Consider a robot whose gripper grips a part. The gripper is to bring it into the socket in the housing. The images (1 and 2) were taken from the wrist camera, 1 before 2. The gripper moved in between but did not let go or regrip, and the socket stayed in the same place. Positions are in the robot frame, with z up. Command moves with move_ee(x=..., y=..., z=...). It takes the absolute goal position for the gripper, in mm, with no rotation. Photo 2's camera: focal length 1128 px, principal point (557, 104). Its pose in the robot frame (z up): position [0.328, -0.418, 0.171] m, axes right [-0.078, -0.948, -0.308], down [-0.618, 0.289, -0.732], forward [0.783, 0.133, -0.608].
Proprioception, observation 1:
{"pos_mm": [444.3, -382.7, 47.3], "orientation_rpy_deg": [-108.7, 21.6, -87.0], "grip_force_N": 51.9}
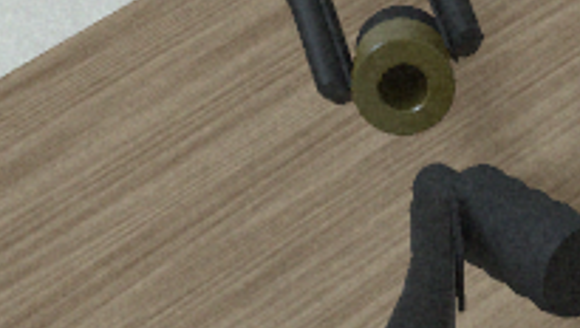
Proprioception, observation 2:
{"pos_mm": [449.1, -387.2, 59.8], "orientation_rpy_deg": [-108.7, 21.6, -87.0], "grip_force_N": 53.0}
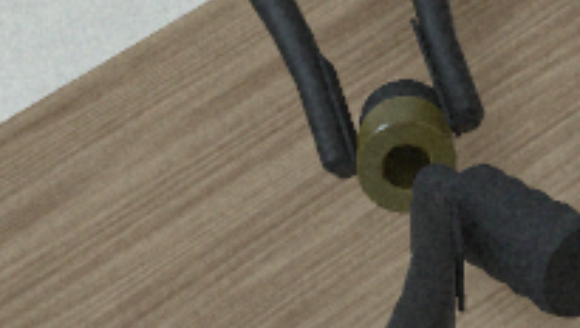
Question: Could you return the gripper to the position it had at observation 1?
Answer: move_ee(x=444.3, y=-382.7, z=47.3)

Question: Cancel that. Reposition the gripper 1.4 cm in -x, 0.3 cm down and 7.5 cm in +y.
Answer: move_ee(x=435.1, y=-312.2, z=56.8)

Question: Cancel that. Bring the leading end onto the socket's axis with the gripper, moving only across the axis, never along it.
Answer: move_ee(x=448.6, y=-383.3, z=60.4)
